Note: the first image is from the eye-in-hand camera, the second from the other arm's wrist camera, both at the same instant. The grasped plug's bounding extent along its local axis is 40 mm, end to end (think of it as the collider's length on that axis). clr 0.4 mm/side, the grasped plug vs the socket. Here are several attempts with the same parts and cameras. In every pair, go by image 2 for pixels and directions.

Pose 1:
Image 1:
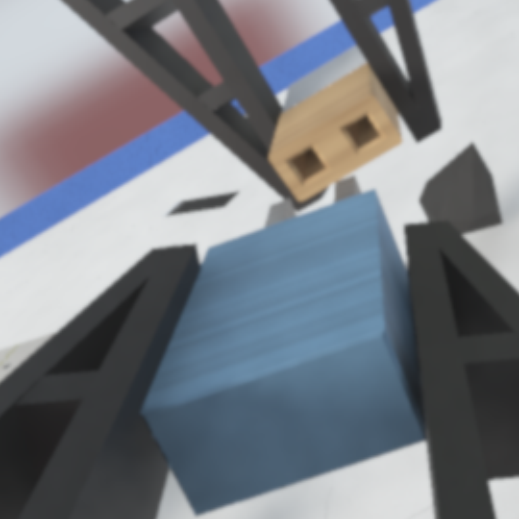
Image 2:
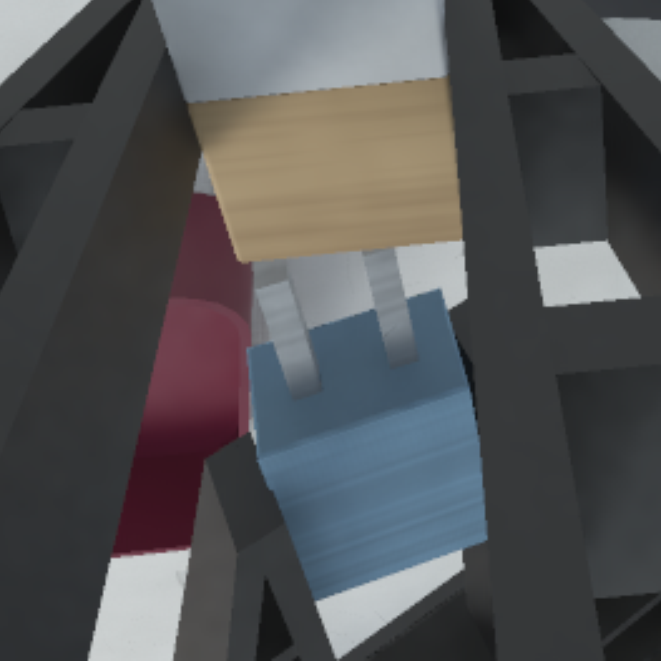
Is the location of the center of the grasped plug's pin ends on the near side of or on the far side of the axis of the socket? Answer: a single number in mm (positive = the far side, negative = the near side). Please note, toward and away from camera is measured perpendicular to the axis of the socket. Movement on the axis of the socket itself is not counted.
2.1
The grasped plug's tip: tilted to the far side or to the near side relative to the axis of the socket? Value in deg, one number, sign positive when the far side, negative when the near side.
3
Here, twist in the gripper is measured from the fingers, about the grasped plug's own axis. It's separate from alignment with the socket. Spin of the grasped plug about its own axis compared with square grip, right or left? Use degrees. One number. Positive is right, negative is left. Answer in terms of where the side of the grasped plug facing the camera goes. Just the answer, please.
-15
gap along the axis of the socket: 8.1 mm

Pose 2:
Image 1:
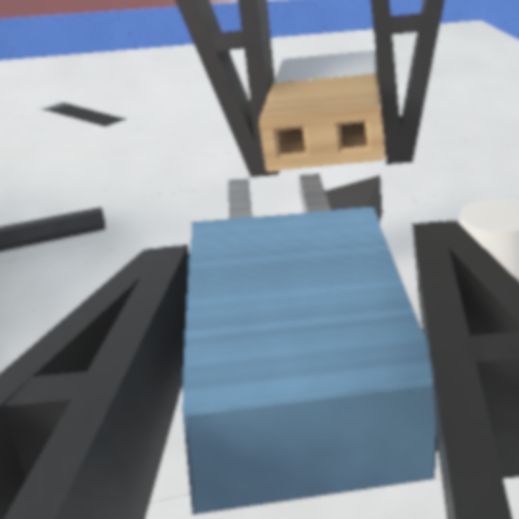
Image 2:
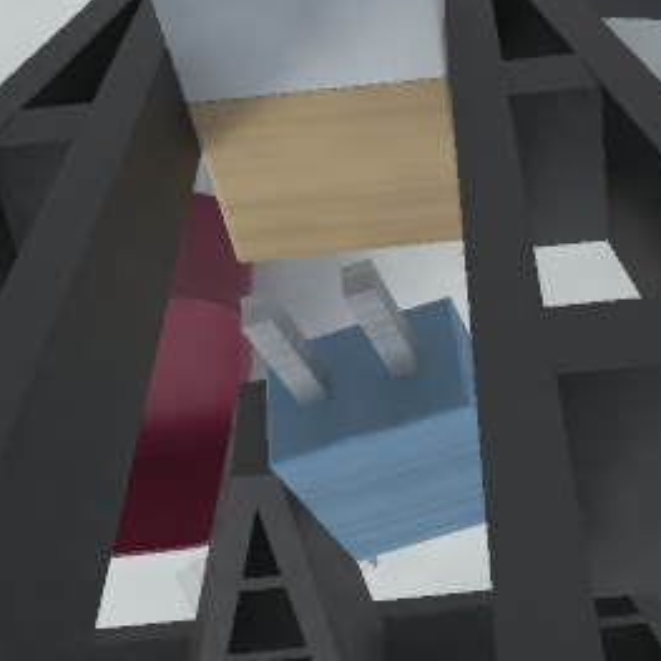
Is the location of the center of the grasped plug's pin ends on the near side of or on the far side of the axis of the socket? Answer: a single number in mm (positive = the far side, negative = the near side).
1.9
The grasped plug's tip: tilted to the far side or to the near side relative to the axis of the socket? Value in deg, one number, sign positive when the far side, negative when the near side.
-1
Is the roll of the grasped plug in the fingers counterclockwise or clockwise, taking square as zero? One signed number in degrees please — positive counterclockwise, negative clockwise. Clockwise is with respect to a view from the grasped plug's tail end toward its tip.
-6
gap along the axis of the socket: 11.7 mm

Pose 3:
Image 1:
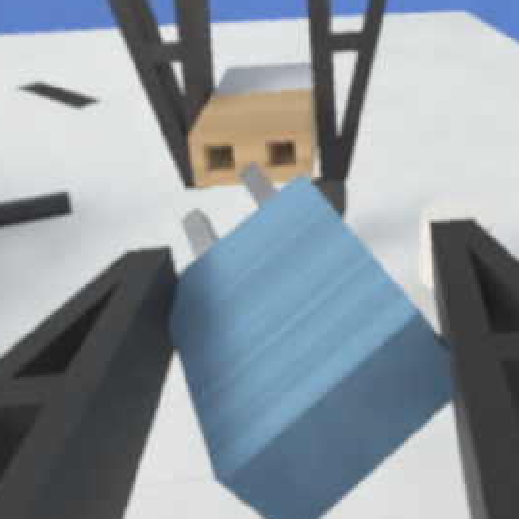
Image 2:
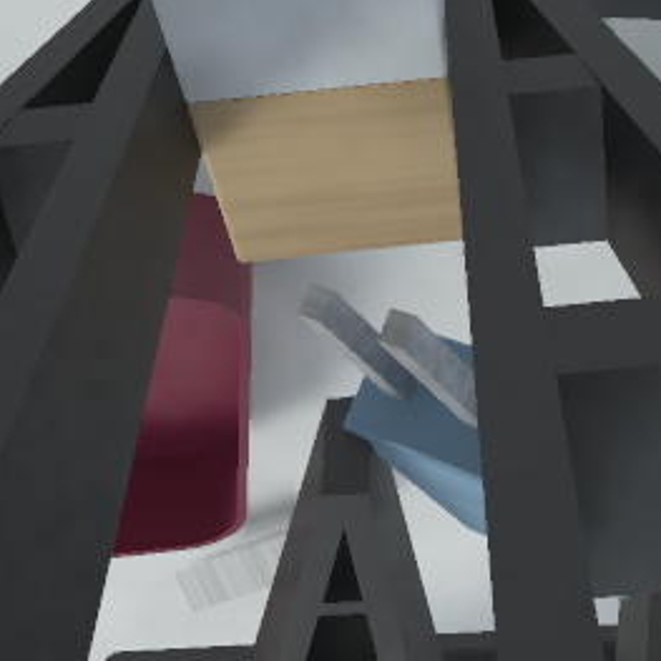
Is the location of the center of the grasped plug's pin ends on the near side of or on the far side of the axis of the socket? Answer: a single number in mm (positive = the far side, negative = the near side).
-0.4
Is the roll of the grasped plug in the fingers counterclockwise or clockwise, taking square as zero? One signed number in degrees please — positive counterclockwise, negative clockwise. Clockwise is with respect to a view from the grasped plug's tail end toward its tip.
28
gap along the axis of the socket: 12.7 mm

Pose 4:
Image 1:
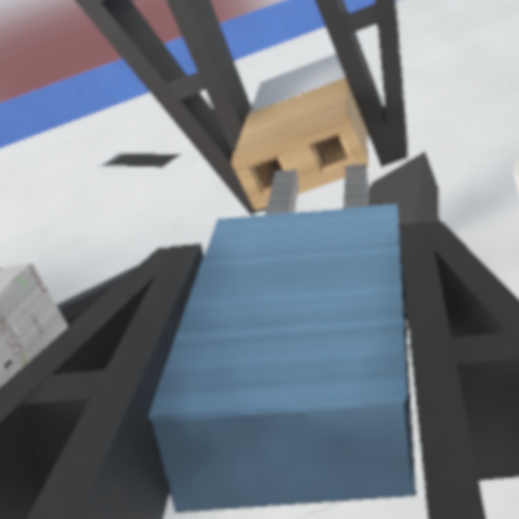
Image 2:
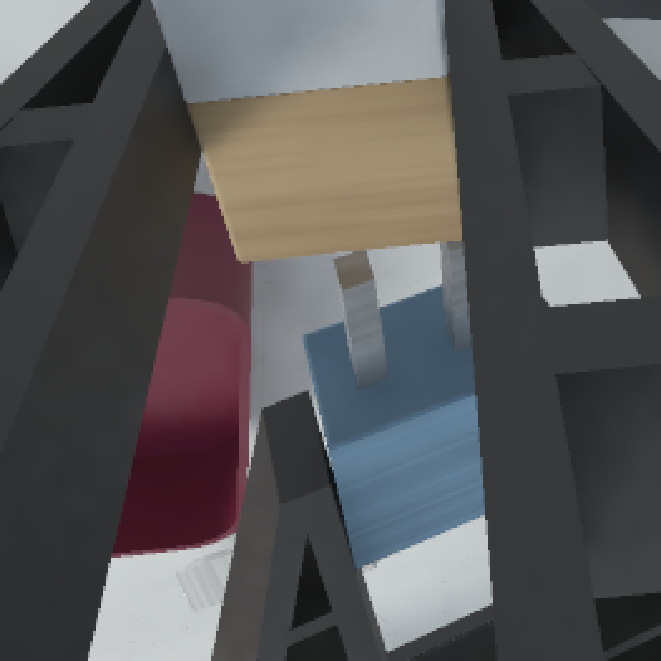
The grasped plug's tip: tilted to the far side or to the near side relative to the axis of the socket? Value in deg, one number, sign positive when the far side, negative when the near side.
-3
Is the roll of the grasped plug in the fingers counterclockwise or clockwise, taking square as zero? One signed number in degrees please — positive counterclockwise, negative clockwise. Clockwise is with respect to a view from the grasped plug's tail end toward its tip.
0
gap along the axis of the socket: 6.2 mm
